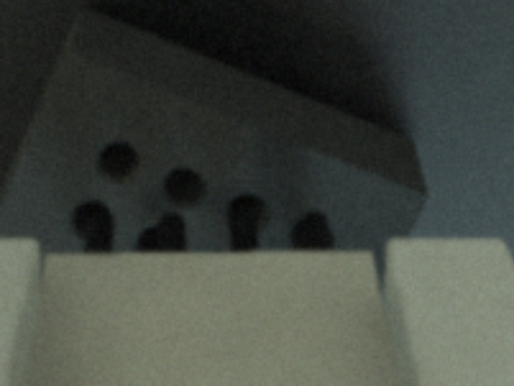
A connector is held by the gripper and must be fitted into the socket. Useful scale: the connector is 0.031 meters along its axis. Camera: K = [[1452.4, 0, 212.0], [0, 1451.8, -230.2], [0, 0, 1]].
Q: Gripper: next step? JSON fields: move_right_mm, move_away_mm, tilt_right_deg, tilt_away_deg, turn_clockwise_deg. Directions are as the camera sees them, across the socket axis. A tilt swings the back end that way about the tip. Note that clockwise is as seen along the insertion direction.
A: {"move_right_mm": -0.5, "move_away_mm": -0.6, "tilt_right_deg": -2, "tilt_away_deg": -3, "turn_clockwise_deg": 23}
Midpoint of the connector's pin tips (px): (207, 254)
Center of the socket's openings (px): (201, 229)
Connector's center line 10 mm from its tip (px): (209, 346)
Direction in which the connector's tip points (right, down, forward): [-0.02, -0.27, 0.96]
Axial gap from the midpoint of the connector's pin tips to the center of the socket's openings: 2.4 mm
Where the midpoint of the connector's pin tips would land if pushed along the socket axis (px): (208, 237)
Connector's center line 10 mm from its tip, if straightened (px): (205, 338)
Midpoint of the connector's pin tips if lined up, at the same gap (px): (200, 246)
